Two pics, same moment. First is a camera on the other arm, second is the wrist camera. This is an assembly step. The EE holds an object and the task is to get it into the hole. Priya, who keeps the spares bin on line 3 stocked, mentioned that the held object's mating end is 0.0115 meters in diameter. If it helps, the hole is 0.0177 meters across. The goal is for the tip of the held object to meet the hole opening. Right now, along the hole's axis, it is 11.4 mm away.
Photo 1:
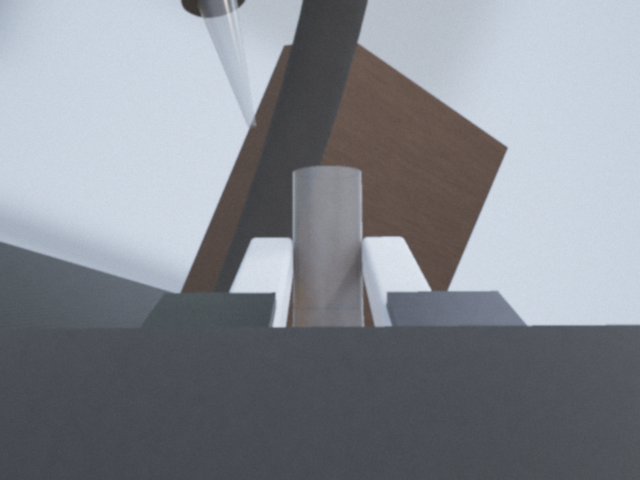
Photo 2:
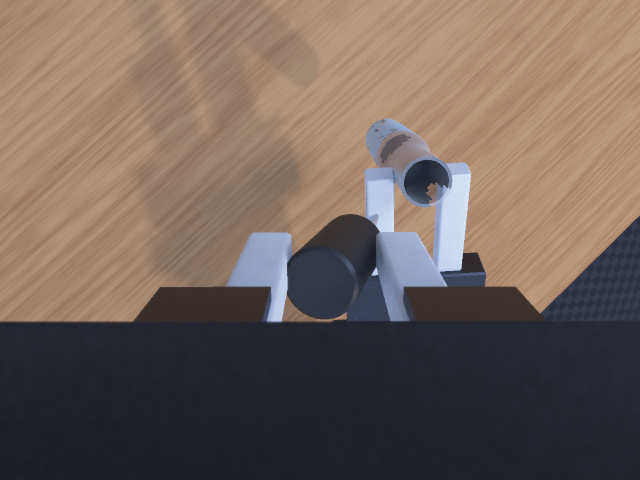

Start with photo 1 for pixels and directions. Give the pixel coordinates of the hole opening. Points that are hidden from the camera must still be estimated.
x=326, y=173
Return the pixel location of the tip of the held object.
x=252, y=126
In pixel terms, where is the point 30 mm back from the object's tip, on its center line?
x=224, y=29
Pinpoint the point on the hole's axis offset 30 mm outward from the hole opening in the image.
x=326, y=75
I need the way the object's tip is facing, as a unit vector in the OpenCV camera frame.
[0.27, 0.96, -0.10]
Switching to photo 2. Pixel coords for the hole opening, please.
x=426, y=182
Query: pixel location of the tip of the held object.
x=375, y=216
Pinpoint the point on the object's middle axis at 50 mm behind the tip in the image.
x=344, y=254
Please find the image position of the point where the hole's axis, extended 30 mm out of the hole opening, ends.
x=441, y=197
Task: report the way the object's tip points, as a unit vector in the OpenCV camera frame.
[0.28, -0.26, 0.92]
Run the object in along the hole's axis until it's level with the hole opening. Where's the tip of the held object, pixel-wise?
x=373, y=209
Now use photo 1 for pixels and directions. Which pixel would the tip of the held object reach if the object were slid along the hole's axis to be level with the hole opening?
x=251, y=166
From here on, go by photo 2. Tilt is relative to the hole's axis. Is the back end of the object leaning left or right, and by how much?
Left, 16°
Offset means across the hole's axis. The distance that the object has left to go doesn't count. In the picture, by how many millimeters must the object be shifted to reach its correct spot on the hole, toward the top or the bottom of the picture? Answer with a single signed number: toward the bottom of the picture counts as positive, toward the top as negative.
-11 mm
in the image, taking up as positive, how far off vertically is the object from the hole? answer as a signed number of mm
-11 mm
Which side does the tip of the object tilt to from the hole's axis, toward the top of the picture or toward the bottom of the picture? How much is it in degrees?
0°
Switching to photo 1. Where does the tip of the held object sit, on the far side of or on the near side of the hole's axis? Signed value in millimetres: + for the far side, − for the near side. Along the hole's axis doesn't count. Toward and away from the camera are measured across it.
-9
